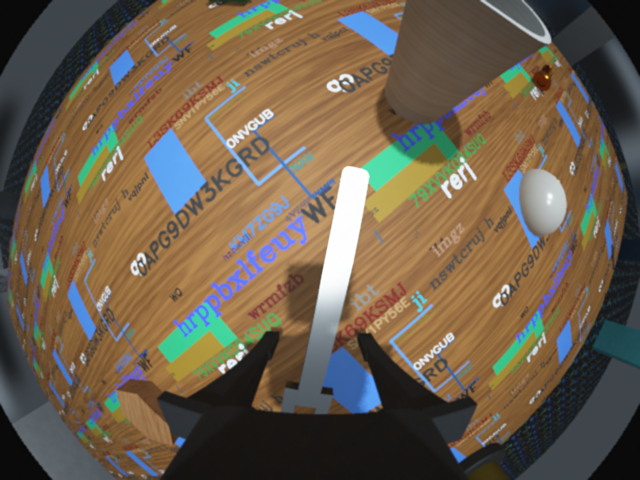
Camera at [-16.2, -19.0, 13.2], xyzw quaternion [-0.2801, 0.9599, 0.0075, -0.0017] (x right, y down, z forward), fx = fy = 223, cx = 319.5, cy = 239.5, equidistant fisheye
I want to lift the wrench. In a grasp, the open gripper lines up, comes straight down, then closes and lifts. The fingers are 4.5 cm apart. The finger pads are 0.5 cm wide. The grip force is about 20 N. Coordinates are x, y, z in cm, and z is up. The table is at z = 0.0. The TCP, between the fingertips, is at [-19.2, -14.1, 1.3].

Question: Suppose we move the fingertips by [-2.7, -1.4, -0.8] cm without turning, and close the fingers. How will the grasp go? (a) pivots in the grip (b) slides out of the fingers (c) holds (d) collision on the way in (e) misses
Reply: d
